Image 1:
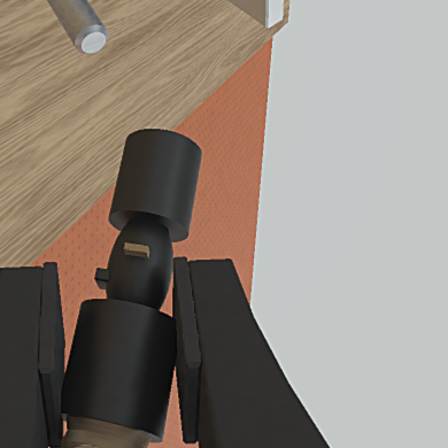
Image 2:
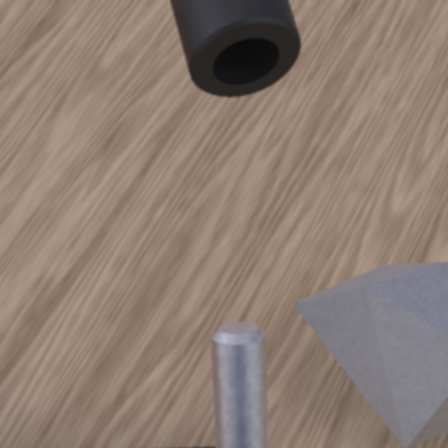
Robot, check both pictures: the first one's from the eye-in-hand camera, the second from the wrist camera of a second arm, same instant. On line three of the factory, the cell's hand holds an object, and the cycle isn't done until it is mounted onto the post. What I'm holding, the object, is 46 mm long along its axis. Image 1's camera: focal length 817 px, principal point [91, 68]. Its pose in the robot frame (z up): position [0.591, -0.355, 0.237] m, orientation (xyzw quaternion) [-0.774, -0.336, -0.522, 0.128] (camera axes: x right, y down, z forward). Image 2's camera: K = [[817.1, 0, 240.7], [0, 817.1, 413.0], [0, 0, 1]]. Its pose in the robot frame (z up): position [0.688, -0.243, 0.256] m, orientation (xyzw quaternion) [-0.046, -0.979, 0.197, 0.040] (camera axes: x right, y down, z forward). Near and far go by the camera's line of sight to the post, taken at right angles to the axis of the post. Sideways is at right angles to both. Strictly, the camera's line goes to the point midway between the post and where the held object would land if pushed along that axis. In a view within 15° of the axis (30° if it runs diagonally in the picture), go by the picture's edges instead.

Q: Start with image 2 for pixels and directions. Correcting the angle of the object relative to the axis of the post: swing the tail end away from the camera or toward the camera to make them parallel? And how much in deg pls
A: 37.1° toward
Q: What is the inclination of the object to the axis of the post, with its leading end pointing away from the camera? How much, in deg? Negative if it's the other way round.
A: -37.1
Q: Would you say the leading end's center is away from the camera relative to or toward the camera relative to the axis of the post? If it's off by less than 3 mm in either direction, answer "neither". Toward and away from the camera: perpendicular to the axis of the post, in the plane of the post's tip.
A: neither
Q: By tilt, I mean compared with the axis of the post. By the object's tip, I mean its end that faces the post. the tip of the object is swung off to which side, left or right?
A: right
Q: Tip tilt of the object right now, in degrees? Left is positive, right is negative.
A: -12.4°
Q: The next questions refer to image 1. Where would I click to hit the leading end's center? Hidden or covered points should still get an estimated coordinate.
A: [164, 145]
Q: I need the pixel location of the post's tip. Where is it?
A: [93, 42]
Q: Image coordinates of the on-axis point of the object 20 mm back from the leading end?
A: [135, 292]
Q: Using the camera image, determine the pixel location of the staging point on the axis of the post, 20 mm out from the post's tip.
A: [148, 129]
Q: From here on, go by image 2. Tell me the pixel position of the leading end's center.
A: [246, 62]
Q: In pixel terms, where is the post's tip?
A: [238, 327]
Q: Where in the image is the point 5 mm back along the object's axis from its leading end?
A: [232, 15]
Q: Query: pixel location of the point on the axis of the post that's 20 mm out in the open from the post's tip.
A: [231, 118]
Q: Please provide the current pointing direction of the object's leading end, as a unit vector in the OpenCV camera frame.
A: [0.24, 0.94, -0.23]
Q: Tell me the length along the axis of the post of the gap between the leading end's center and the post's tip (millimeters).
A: 24.7
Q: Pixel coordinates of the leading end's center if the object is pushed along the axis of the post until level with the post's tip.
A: [252, 328]
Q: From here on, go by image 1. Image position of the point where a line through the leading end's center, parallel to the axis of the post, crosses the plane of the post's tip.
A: [93, 35]
